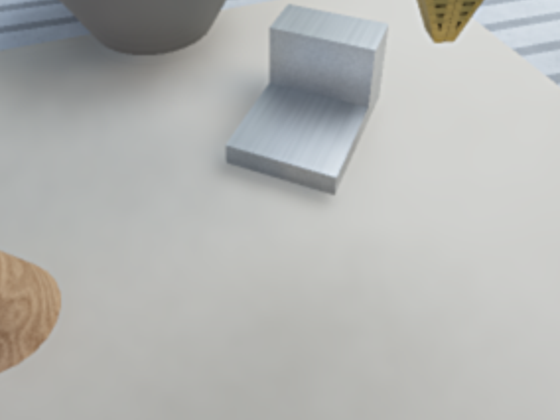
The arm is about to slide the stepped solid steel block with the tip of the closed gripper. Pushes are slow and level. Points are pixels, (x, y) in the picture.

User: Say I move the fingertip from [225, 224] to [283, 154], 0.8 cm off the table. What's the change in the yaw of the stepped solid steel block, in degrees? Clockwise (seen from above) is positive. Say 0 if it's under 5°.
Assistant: 0
